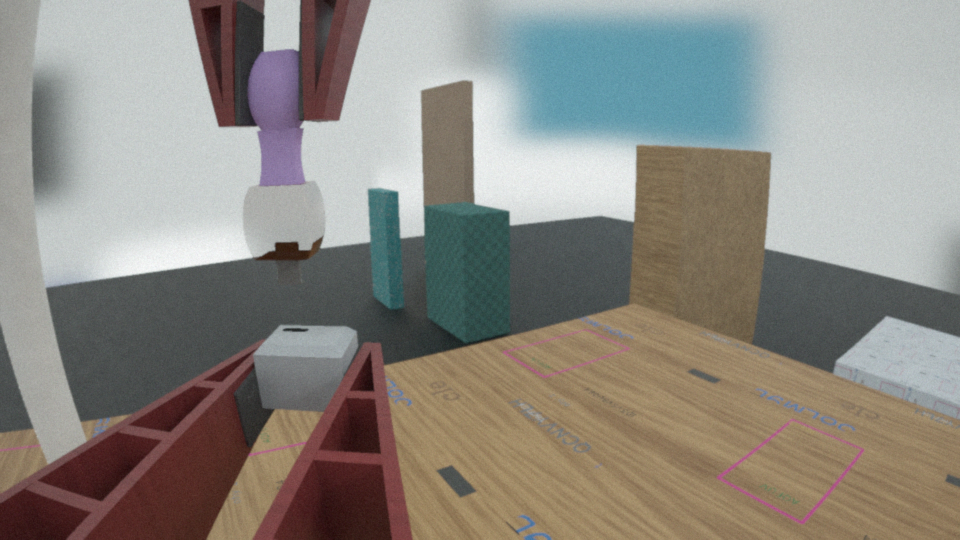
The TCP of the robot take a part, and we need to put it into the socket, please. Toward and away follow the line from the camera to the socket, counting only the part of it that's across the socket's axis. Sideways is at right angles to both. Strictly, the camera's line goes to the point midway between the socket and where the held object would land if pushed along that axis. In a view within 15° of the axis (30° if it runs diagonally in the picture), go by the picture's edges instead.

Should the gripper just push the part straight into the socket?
Yes. It's lined up and straight, so slide it straight in.
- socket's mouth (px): (295, 329)
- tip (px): (290, 283)
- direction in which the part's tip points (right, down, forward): [0.00, 0.97, 0.24]
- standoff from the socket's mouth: 11.7 mm
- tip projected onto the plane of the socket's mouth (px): (295, 330)
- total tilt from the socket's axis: 0.0°
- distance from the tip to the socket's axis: 0.2 mm
